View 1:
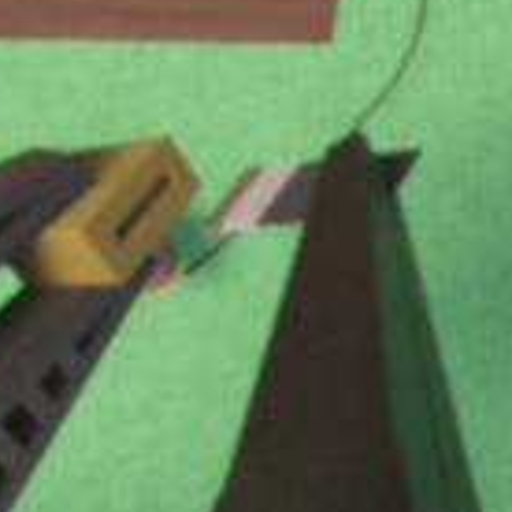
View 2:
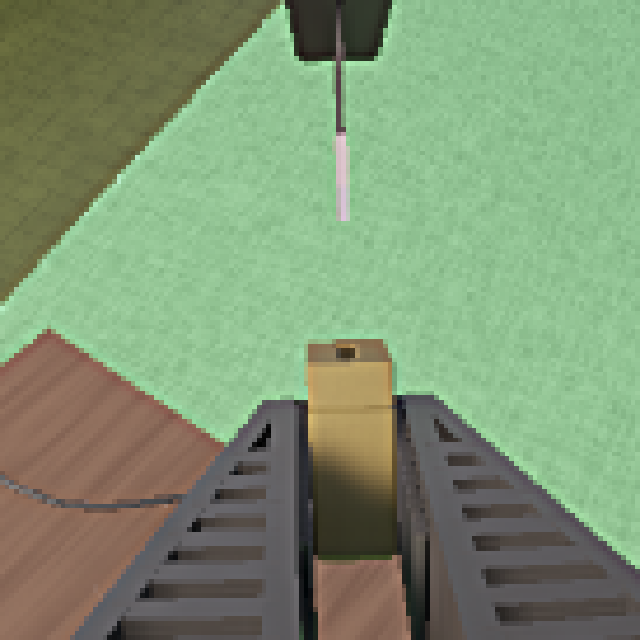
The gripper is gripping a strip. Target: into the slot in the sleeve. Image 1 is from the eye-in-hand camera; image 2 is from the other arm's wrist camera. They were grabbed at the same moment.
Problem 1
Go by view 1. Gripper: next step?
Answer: It's lined up and straight, so guide it straight in.
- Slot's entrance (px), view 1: (145, 206)
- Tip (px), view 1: (225, 198)
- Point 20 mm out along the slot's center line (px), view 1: (245, 197)
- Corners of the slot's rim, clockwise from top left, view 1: (167, 171), (175, 182), (122, 243), (114, 232)
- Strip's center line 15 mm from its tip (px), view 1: (309, 190)
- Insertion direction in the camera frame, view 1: [-0.78, 0.11, 0.61]
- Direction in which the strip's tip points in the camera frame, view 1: [-0.78, 0.11, 0.61]
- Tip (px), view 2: (342, 218)
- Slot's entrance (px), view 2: (346, 350)
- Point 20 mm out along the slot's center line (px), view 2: (341, 188)
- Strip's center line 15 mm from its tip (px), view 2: (339, 95)
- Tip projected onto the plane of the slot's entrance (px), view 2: (346, 350)
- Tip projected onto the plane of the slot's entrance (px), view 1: (145, 206)
